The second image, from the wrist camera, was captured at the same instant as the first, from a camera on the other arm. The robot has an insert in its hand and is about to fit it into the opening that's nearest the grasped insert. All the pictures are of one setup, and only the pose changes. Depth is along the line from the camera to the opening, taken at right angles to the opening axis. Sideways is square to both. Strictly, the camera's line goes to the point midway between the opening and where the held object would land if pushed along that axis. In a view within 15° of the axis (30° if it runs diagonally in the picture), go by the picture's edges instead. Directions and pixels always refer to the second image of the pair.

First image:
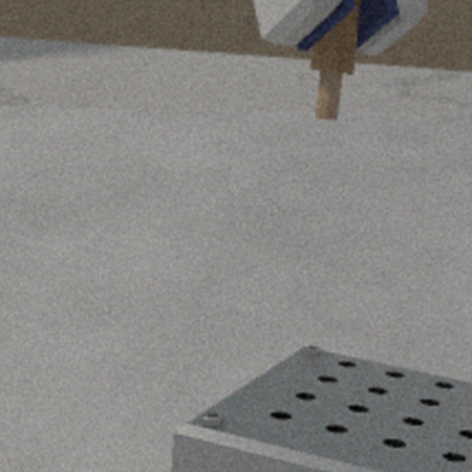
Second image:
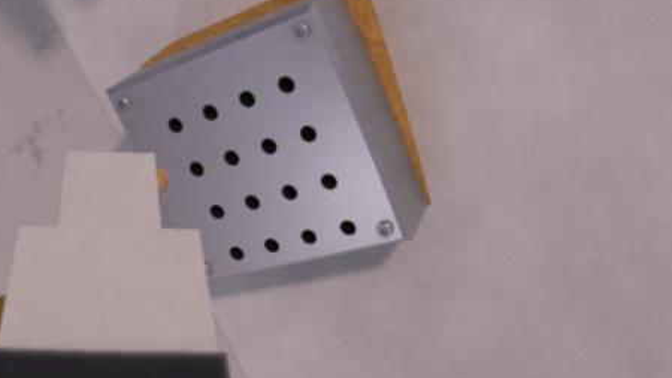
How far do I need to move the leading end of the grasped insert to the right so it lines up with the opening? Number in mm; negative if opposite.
+4.0
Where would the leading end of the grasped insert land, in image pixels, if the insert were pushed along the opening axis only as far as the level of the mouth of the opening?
[271, 82]

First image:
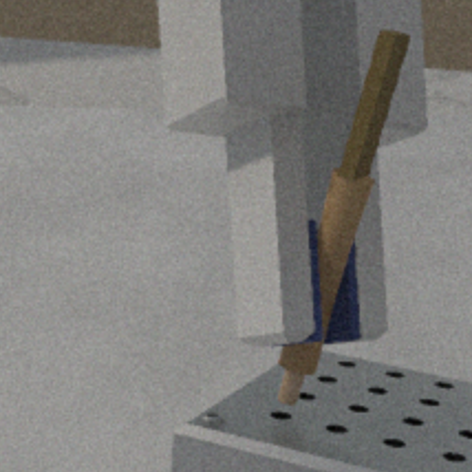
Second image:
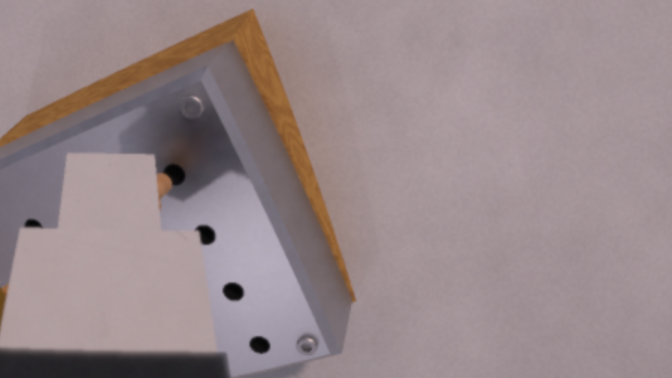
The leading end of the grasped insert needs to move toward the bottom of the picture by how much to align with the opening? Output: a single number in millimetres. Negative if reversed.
-0.3
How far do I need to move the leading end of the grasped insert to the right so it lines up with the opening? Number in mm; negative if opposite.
+1.1
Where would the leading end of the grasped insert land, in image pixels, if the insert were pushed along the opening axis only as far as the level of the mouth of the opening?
[168, 175]

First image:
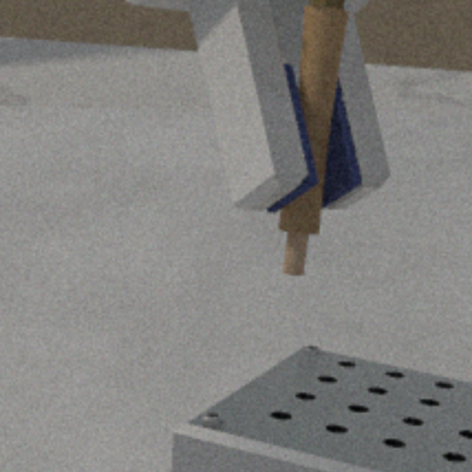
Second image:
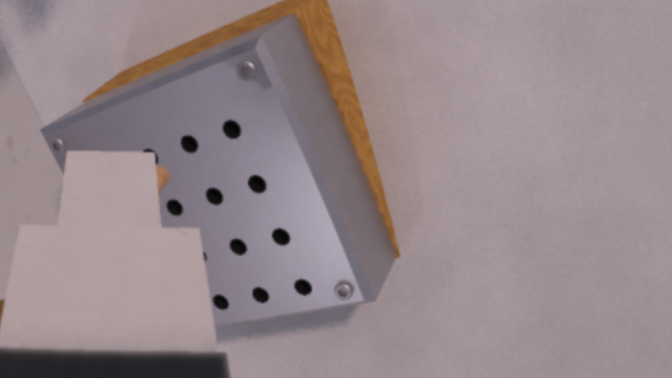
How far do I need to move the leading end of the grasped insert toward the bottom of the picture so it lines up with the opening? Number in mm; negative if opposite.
+2.5
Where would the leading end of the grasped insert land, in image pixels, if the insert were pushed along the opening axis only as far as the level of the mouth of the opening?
[225, 120]

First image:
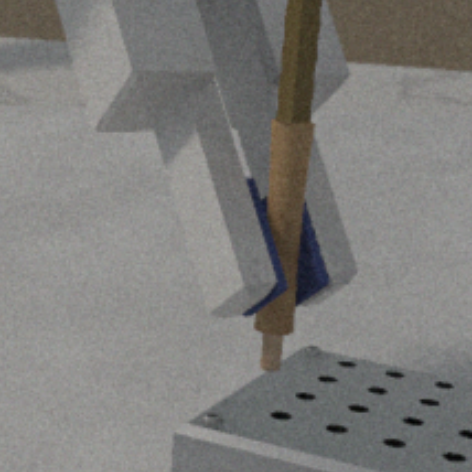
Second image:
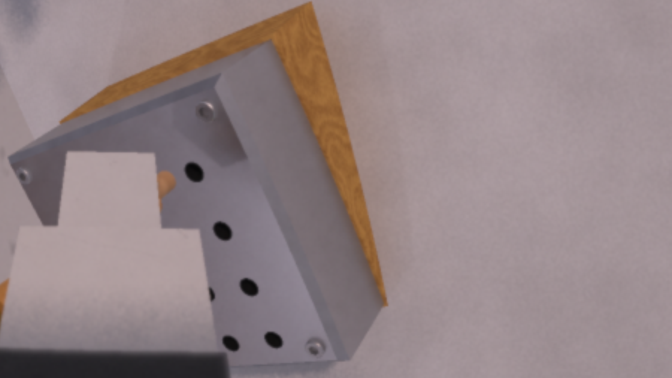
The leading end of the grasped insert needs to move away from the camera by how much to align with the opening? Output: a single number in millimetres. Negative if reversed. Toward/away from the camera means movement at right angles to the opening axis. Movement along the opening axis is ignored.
+3.0
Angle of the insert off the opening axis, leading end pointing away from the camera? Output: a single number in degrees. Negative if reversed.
0
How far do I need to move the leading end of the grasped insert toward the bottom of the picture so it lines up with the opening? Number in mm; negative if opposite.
+2.2
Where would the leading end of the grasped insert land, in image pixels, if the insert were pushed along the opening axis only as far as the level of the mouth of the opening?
[195, 156]

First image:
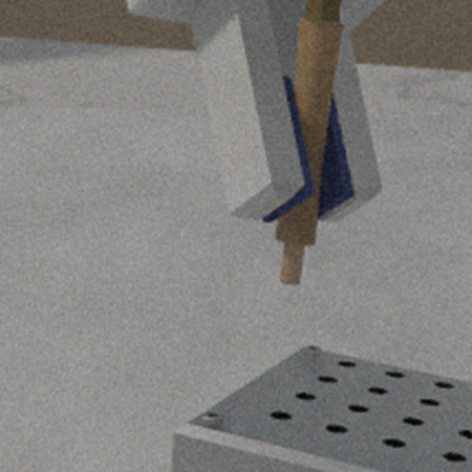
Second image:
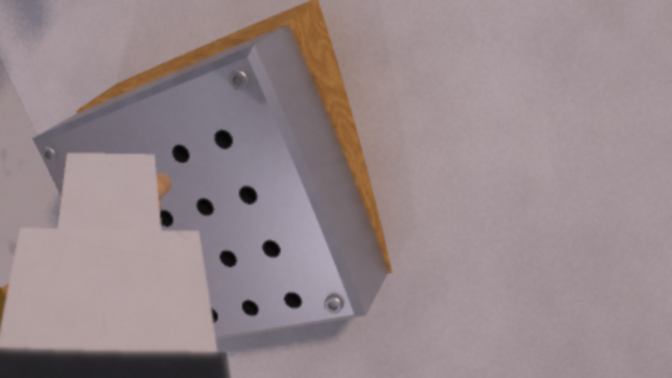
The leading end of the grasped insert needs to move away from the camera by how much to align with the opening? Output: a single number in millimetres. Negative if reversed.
+0.8
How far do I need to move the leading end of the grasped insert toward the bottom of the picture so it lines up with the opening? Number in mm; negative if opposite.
+0.8
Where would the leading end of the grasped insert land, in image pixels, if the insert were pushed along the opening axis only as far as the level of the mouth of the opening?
[223, 134]

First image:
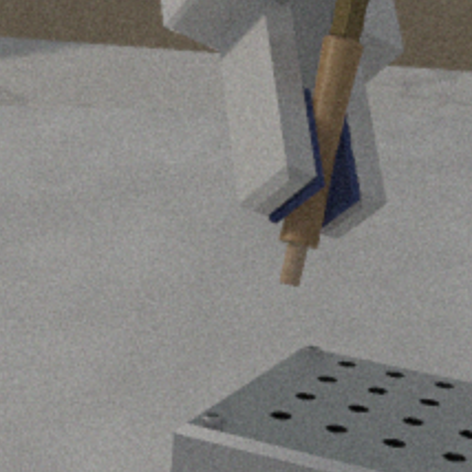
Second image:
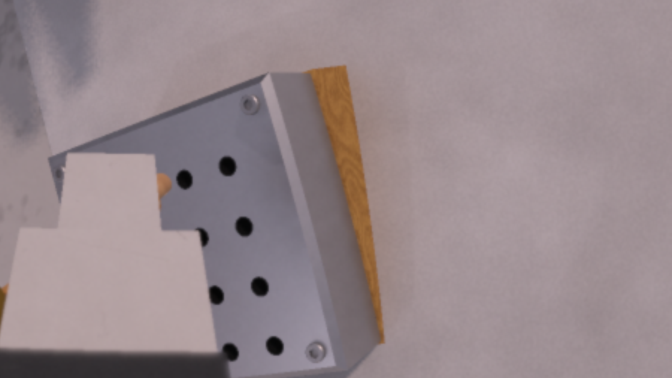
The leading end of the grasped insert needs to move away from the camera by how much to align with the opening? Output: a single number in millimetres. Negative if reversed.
+1.5
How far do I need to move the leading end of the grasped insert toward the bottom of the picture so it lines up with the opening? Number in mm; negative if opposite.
-0.7
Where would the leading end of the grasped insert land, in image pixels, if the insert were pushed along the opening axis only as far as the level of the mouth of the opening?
[233, 168]
